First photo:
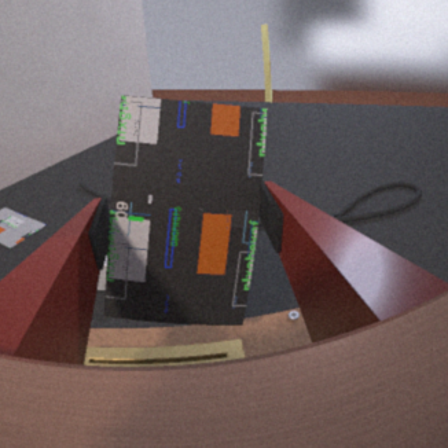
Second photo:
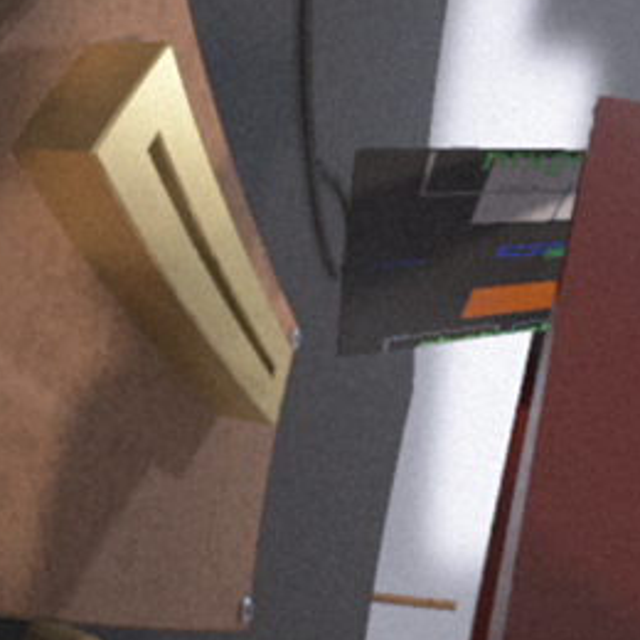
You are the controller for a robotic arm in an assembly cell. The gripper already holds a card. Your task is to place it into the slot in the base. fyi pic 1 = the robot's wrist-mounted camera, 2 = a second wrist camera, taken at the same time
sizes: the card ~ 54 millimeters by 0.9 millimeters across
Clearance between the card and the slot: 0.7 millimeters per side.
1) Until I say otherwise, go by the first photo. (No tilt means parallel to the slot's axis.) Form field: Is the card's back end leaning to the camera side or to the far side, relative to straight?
The back end leans 19° to the far side.
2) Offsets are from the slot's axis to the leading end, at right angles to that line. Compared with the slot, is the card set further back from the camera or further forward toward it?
Further back
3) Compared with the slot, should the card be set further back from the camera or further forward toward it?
Further forward
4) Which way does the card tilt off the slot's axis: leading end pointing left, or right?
Left
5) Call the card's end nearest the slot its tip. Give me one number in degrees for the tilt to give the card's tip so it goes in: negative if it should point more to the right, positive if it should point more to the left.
-14°
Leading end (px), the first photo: [173, 323]
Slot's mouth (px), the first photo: [156, 361]
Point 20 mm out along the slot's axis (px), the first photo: [149, 332]
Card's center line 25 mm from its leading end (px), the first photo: [180, 266]
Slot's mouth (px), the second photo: [225, 289]
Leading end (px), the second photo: [341, 278]
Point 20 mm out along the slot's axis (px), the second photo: [363, 307]
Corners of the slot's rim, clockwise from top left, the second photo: [159, 135], [276, 366], [273, 378], [149, 151]
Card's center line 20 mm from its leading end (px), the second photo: [465, 267]
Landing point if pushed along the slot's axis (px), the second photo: [259, 267]
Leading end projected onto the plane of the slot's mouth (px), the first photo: [177, 343]
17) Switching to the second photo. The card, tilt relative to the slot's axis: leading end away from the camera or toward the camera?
Toward
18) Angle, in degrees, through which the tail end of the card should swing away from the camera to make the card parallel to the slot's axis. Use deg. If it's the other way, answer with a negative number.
-20
